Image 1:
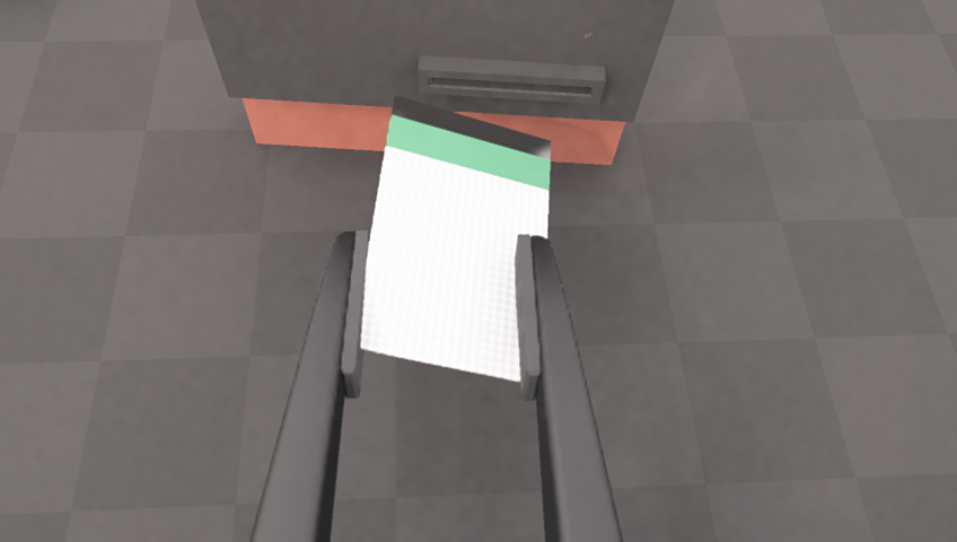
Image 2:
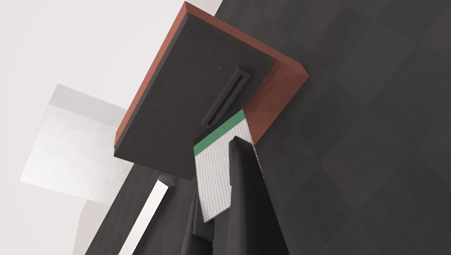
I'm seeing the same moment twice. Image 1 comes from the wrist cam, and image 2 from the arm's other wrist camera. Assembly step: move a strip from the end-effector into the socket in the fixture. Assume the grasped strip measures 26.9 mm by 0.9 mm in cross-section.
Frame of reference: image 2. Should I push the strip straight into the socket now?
No. Tilt the strip's rear end 2 degrees to the near side, pivoting on its leading end. Twist it 17 degrees counterclockwise, as seen from its rear end. Shift the strip 0.0057 m right and 0.0028 m to the near side. Then guide it straight in.

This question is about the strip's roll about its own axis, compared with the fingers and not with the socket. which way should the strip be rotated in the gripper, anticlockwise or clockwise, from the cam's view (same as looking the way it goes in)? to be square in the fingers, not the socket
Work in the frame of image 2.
anticlockwise

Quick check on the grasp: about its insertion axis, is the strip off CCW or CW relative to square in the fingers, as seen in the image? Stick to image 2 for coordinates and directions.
CW
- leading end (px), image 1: (474, 120)
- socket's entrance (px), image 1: (510, 87)
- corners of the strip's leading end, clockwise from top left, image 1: (396, 95), (549, 140), (547, 143), (395, 99)
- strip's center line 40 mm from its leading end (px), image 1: (451, 347)
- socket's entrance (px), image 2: (225, 101)
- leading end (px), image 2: (216, 122)
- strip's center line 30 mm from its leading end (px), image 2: (226, 175)
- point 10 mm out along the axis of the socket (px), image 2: (228, 114)
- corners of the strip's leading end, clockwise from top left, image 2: (193, 140), (240, 103), (241, 104), (194, 141)
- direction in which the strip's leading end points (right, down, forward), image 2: [-0.13, -0.63, 0.76]
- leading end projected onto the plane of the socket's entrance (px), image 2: (213, 109)
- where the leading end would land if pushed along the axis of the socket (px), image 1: (476, 75)

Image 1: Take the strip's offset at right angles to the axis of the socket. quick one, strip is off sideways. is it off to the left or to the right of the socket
to the left
